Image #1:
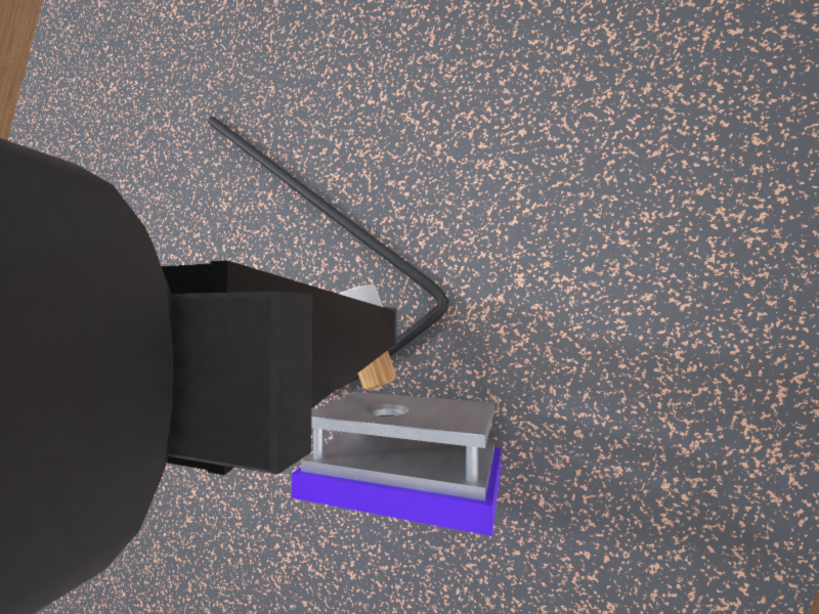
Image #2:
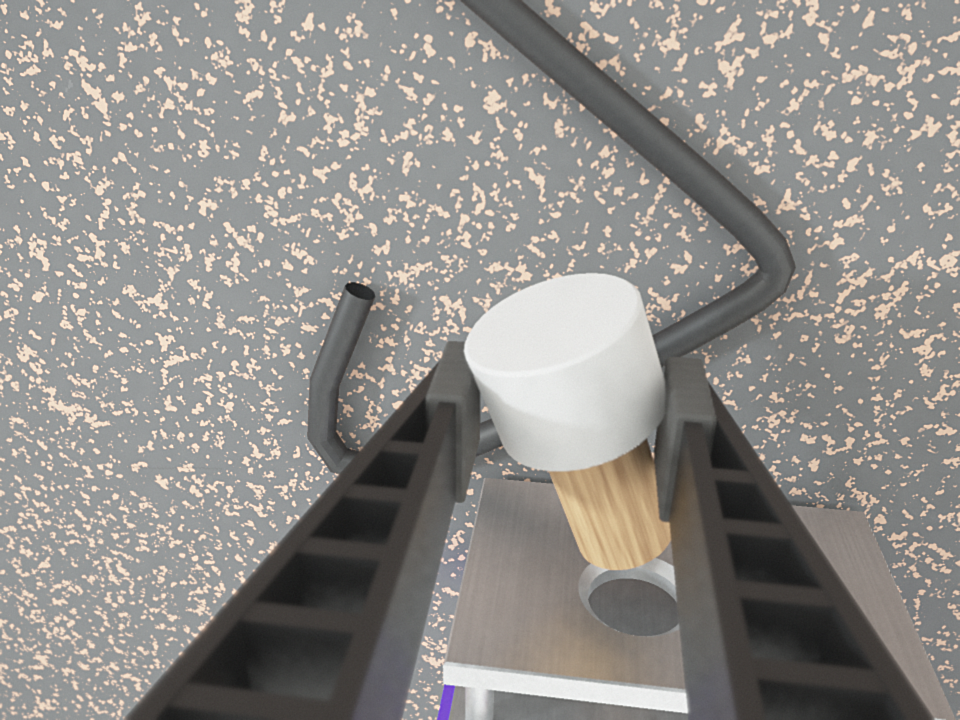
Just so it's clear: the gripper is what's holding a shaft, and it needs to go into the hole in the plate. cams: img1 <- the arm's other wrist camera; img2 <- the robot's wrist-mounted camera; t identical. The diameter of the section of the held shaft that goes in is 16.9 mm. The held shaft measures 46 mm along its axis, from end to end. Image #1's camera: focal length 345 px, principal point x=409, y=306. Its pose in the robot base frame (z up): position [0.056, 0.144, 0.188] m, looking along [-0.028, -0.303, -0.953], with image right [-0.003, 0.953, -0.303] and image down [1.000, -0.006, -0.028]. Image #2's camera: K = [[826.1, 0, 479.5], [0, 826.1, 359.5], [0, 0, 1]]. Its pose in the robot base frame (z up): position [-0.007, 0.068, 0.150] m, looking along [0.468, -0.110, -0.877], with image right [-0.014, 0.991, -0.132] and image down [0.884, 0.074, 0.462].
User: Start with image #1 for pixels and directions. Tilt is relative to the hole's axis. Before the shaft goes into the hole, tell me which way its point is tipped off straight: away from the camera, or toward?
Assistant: Toward
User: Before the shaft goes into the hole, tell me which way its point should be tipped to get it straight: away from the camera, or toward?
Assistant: Away
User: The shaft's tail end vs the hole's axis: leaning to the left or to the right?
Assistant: left
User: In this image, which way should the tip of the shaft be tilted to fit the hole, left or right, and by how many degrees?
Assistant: Left, 20 degrees
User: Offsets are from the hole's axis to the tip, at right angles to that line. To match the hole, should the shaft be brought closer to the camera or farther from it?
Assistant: Closer
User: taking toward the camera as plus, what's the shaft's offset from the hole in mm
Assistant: -1 mm
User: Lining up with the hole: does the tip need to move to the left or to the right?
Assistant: right
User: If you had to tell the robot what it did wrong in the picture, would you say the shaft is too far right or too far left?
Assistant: I'd say it's too far left.
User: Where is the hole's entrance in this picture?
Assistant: x=386, y=409
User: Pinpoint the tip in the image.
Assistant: x=380, y=384
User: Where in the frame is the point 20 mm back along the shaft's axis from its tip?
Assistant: x=366, y=344
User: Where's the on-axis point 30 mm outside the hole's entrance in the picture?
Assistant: x=386, y=346
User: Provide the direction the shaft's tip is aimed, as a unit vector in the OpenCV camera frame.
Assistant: [0.35, 0.94, -0.04]
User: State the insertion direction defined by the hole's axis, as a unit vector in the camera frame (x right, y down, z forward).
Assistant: [0.00, 1.00, -0.03]
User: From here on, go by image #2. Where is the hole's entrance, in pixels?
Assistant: x=636, y=592
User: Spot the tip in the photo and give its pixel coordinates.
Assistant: x=627, y=538
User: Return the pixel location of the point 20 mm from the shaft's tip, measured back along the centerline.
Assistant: x=596, y=452
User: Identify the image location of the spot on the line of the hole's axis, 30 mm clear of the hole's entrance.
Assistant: x=655, y=455
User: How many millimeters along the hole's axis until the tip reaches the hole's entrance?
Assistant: 12 mm
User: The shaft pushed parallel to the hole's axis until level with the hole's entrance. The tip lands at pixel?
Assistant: x=620, y=590
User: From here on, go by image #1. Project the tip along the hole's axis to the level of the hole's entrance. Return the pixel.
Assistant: x=380, y=409
